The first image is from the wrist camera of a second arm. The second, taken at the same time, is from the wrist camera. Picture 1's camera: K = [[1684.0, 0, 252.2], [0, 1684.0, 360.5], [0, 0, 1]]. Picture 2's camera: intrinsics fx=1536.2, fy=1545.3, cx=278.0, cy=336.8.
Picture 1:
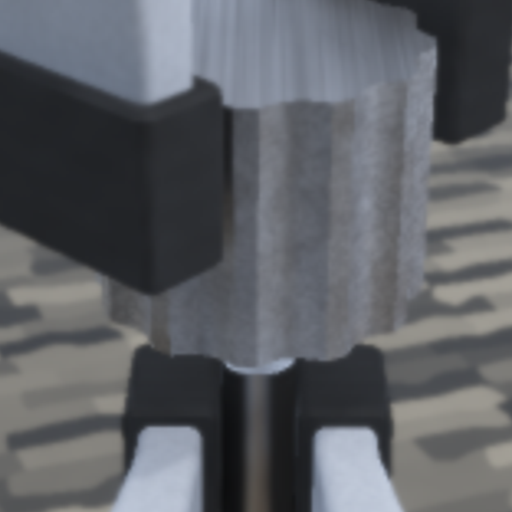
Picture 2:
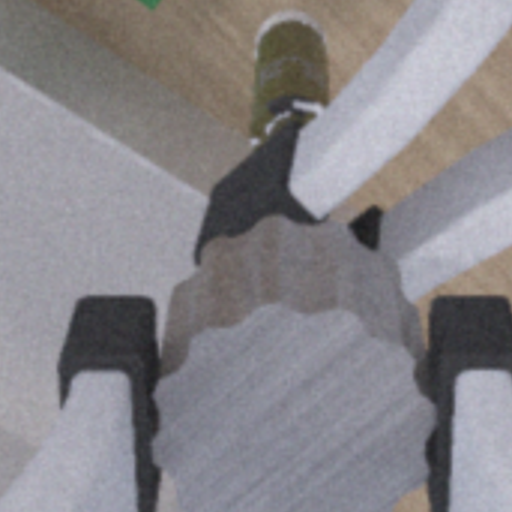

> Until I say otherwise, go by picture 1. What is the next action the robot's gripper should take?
It's lined up and straight, so slide it straight on.
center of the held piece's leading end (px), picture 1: [258, 282]
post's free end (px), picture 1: [257, 354]
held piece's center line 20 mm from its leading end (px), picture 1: [258, 62]
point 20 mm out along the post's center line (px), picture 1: [259, 146]
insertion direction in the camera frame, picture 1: [0.00, 0.85, 0.52]
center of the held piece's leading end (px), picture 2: [292, 334]
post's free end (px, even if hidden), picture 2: [291, 306]
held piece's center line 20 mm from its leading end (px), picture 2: [293, 424]
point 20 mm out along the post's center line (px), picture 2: [291, 389]
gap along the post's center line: 7 mm
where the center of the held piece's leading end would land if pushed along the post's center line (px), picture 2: [292, 305]
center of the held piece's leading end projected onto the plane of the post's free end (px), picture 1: [258, 355]
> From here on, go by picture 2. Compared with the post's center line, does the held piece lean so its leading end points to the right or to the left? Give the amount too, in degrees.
0°
